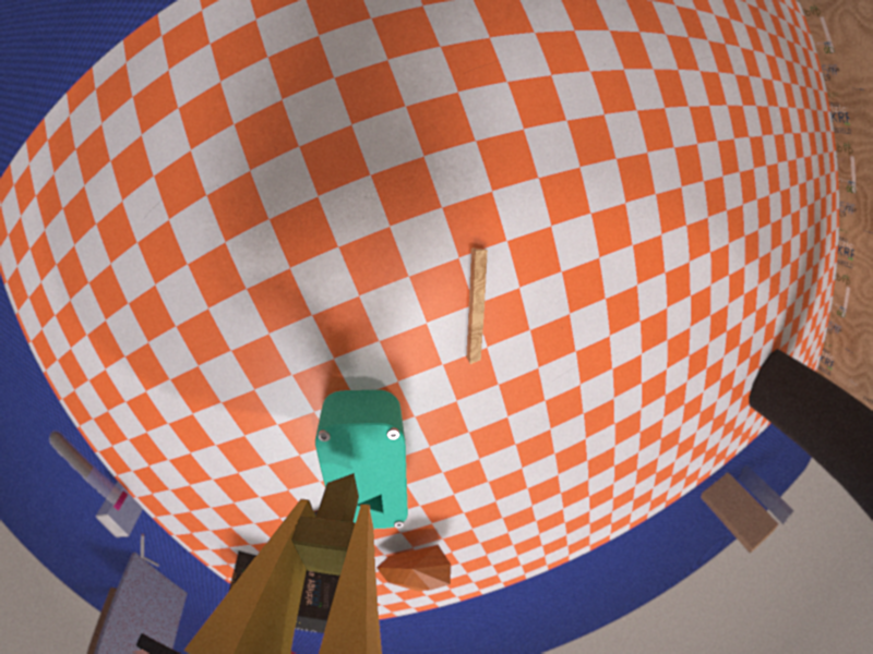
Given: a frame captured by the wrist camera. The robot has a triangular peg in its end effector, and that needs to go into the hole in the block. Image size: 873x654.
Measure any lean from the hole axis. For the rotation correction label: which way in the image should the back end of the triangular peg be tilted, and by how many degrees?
Right, 9°
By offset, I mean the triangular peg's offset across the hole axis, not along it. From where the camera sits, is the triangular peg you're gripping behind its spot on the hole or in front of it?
In front
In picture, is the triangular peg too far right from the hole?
No
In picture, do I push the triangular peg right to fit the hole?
Yes
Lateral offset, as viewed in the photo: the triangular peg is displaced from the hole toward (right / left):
Left
